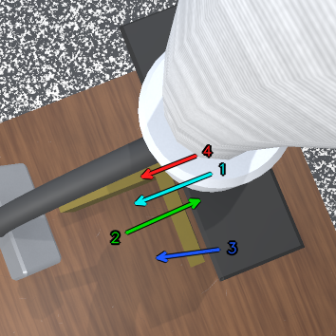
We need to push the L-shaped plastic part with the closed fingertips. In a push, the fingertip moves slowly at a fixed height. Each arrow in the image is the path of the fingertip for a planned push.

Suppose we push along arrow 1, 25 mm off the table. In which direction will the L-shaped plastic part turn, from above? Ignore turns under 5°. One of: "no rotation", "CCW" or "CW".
no rotation

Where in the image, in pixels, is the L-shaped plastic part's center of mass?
(145, 200)

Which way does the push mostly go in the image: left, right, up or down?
left
